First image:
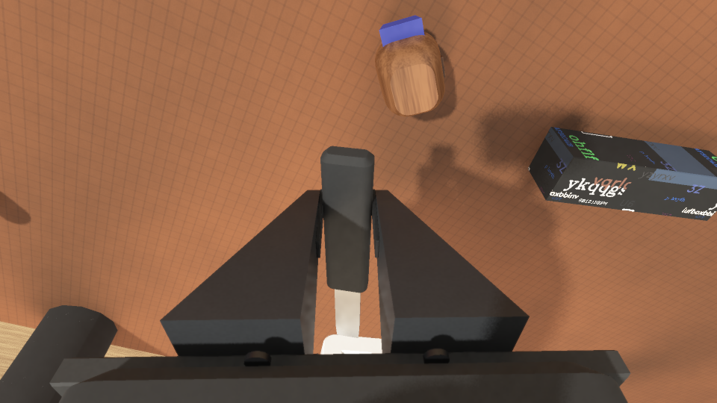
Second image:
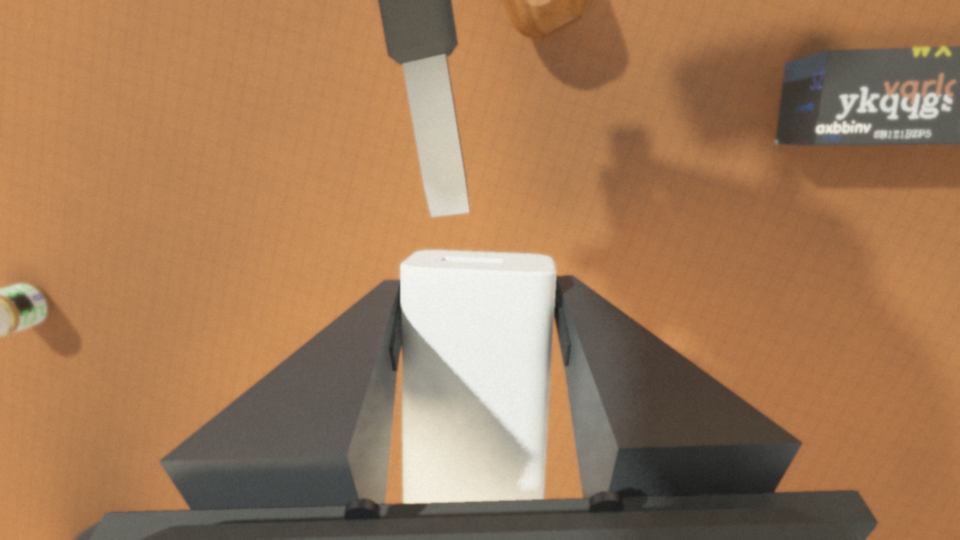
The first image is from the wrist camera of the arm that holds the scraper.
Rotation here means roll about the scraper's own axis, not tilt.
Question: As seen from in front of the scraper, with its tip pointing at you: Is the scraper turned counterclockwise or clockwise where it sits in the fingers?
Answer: Counterclockwise
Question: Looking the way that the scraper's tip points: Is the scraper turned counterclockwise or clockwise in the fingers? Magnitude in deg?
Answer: Clockwise, 11 deg
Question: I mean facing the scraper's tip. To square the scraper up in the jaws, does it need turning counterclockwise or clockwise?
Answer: Clockwise
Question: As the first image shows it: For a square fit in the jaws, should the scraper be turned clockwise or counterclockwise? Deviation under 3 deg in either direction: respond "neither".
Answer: Counterclockwise
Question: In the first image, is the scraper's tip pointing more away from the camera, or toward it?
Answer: Away
